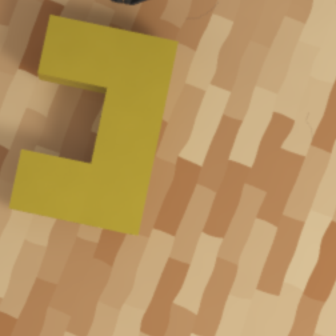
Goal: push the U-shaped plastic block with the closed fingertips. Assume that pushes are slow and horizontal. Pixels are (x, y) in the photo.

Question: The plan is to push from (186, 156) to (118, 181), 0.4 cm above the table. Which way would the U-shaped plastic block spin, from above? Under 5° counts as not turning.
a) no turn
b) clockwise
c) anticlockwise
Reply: b
